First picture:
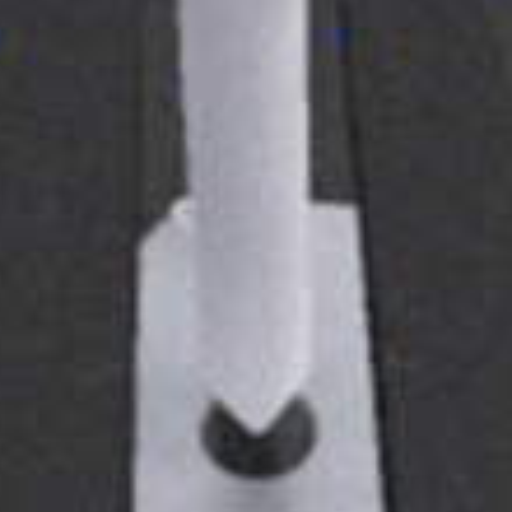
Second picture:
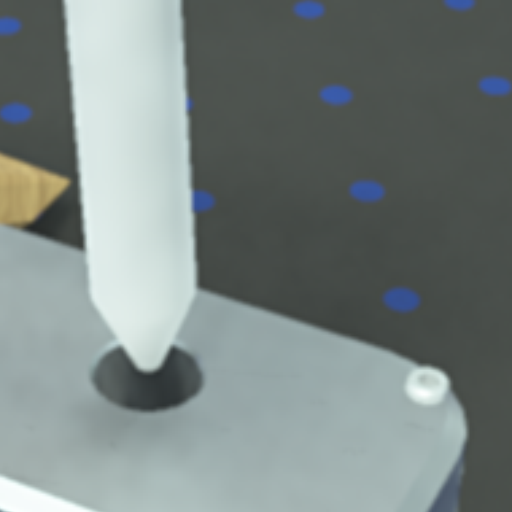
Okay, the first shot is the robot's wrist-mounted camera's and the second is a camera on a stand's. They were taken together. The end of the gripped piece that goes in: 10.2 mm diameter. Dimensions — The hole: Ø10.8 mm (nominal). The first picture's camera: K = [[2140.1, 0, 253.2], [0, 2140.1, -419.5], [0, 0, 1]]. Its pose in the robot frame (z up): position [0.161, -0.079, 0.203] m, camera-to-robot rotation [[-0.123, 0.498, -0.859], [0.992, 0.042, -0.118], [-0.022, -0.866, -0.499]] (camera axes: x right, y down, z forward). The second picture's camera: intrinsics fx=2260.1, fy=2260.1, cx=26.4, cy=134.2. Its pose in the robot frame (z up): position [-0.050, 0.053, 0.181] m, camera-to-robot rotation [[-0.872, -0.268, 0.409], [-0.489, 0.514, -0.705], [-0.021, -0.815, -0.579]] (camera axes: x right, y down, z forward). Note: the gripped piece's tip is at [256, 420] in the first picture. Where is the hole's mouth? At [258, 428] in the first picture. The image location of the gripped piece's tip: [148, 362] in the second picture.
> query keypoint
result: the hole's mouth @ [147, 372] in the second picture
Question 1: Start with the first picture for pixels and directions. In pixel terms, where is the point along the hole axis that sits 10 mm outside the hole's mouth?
[256, 356]
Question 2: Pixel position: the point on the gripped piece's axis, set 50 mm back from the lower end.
[243, 50]
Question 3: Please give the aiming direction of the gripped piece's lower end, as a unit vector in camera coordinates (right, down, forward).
[0.02, 0.83, 0.56]
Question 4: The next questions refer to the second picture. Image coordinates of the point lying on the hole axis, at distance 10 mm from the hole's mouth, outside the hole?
[148, 294]
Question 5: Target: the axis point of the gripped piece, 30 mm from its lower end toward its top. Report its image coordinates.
[130, 110]
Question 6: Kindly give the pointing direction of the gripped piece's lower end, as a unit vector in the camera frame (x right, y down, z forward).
[0.09, 0.83, 0.56]
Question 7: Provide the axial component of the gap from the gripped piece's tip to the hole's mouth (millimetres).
1.1 mm
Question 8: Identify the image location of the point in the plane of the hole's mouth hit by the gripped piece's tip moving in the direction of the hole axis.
[148, 370]
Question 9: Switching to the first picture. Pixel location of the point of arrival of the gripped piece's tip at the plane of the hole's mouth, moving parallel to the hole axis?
[256, 428]
